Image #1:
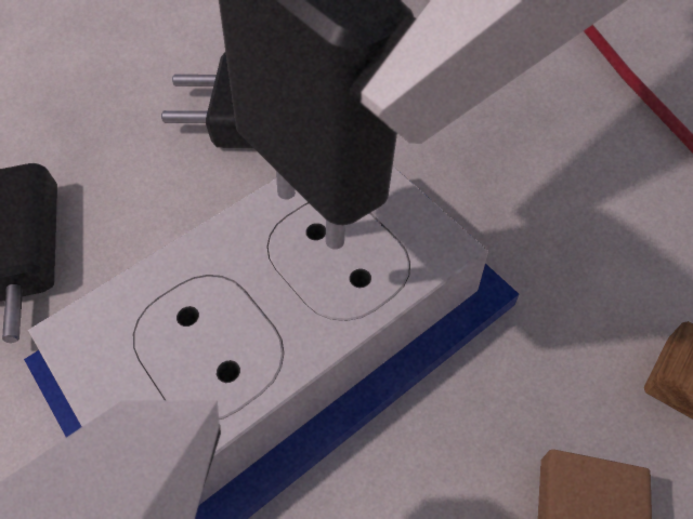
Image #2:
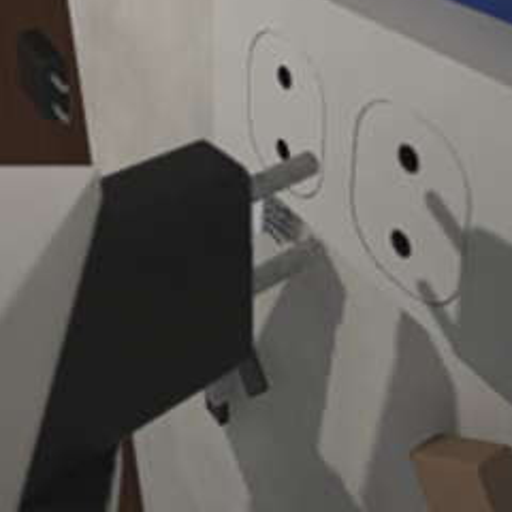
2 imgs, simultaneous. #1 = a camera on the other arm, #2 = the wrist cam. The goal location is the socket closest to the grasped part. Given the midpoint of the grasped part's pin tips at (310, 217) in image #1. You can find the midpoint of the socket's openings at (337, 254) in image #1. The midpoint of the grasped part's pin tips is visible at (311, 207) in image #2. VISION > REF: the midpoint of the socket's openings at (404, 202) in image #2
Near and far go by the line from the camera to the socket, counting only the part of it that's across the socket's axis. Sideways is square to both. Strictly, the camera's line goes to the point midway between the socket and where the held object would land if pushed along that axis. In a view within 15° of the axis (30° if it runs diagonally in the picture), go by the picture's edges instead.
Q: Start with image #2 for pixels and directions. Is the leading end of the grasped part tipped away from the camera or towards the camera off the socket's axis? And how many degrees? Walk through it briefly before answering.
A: If it were straight, the grasped part would be seen about 60° from end-on
It's seen about 56° from end-on
Its tail end leans 60 - 56 = 4° towards the camera, so its leading end points away from the camera
=> 4 deg away

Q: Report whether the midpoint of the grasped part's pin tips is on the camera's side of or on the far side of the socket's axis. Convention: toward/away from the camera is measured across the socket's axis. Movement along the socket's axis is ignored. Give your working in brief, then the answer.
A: Image #2: leading end at (311, 207), socket at (404, 202)
Image #1: leading end at (310, 217), socket at (337, 254)
Let g be the gap along the axis, d the offset away from image #2's camera, and s the offset downward in image #2
s ≈ -5.4 mm
In image #2 it looks 15.7 mm out along the axis: 0.8 g + 0.59 d + 0.01 s = 15.7
In image #1 it looks 9.3 mm out along the axis: 0.54 g - 0.81 d - 0.2 s = 9.3
Solving: g = 18.2 mm, d = 2.0 mm
=> Far side

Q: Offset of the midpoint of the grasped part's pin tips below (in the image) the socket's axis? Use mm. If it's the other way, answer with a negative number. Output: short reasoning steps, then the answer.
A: Leading end at (311, 207), socket at (404, 202)
Gap along the axis ≈ 18.1 mm
Pushed straight in, it lands at (387, 177)
Its miss has a component of 29.4 px up in the image
Scale that way ≈ 5.46 px/mm
Offset = 29.4 / 5.46 = 5.4 mm
=> -5.4

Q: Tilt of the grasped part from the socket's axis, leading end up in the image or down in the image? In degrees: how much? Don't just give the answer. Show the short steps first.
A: Leading end at (311, 207)
30 mm back along its center line: (171, 278)
If it were straight, that would be at (162, 266)
The difference has a component of 14.1 px down in the image
At about 6.53 px/mm, that's 14.1 / 6.53 = 2.2 mm
Its tail end leans asin(2.2 / 30) = 4° that way, so its leading end points up in the image
=> 4 deg up
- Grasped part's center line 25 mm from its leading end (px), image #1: (309, 140)
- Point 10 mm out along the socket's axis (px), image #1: (335, 232)
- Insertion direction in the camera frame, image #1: [0.04, 0.53, 0.84]
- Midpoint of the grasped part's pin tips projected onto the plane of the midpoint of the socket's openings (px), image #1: (316, 258)
